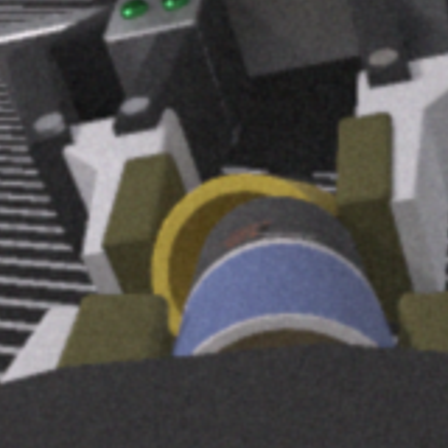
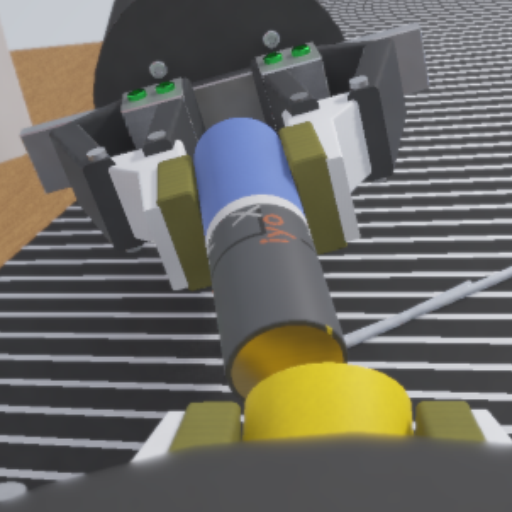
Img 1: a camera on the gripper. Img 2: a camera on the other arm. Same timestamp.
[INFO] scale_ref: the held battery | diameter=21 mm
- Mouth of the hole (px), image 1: (244, 270)
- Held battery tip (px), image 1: (279, 276)
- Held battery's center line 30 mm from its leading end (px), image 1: (282, 330)
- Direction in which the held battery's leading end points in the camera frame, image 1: [-0.03, -0.07, 1.00]
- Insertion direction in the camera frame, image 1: [0.19, 0.09, 0.98]
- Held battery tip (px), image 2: (288, 368)
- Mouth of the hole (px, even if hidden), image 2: (327, 408)
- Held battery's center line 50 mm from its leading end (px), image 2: (249, 204)
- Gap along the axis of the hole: 8.5 mm
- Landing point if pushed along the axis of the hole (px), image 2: (286, 413)
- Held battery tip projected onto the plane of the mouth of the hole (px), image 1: (292, 274)
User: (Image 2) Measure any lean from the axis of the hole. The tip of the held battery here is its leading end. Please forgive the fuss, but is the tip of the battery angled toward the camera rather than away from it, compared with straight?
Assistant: Yes
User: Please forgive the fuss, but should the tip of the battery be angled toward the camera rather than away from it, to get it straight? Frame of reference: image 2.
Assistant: No
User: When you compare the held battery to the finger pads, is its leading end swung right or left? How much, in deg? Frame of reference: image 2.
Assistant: 0°
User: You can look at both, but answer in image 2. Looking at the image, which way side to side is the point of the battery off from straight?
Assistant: Right
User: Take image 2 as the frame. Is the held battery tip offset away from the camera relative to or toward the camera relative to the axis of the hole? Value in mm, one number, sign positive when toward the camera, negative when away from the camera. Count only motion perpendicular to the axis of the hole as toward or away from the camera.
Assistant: -1.7
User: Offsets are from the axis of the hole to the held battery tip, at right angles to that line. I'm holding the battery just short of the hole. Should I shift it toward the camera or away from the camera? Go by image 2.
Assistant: I should shift it toward the camera.
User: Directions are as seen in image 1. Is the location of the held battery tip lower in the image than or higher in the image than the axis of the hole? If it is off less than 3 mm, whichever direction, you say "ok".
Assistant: ok
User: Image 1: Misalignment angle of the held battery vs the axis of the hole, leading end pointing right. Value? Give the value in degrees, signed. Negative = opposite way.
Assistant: -13
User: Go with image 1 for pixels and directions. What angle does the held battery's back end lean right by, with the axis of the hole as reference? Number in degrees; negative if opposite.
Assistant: 13
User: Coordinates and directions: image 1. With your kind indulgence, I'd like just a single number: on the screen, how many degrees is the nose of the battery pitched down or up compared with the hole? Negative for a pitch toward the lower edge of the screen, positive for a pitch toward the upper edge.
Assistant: +9°
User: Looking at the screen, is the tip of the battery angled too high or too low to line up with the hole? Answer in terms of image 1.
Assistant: Too high
